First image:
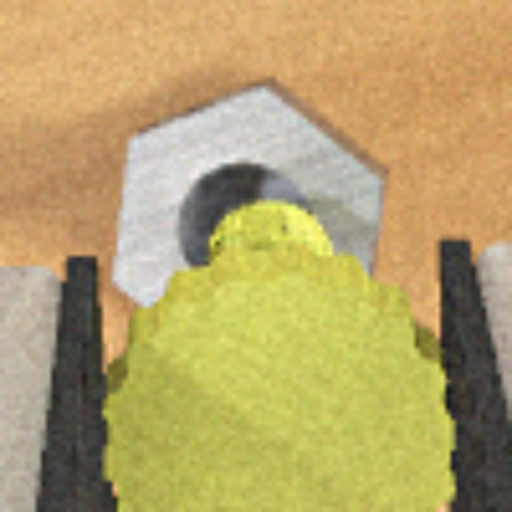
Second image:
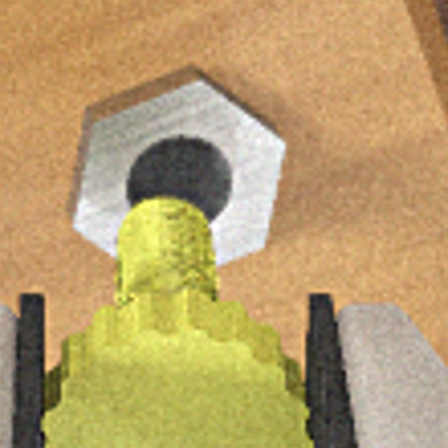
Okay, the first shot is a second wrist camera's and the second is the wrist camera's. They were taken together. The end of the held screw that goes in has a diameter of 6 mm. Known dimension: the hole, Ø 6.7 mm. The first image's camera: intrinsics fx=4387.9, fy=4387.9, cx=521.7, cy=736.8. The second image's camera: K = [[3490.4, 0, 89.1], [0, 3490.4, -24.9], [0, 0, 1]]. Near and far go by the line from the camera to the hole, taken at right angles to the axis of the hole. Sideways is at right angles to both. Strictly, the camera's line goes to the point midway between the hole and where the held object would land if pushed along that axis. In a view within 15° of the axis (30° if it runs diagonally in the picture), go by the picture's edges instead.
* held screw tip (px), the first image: [270, 261]
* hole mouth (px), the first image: [246, 231]
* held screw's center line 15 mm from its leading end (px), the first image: [275, 348]
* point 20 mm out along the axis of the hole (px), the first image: [175, 324]
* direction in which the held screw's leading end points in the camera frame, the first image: [-0.07, -0.35, 0.93]
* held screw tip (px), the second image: [164, 241]
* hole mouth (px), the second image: [179, 185]
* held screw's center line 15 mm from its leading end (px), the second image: [170, 342]
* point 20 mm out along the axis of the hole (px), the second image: [244, 324]
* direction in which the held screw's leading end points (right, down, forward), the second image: [0.00, -0.30, 0.95]
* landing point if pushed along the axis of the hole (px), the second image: [141, 190]
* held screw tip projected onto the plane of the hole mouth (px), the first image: [294, 227]

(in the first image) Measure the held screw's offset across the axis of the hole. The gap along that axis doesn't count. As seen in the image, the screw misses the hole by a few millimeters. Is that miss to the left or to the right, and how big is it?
To the right, 2.4 mm

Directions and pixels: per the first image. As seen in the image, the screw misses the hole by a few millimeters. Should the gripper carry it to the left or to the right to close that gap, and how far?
To the left, 2.4 mm

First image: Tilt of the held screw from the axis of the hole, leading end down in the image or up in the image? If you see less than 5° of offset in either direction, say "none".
none

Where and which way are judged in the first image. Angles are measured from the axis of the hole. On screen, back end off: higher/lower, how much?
Lower, 2°

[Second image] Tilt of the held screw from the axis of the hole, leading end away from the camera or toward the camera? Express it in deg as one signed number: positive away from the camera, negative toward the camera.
6

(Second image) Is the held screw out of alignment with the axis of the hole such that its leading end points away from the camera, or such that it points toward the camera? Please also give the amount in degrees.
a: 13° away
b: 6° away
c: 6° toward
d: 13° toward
b
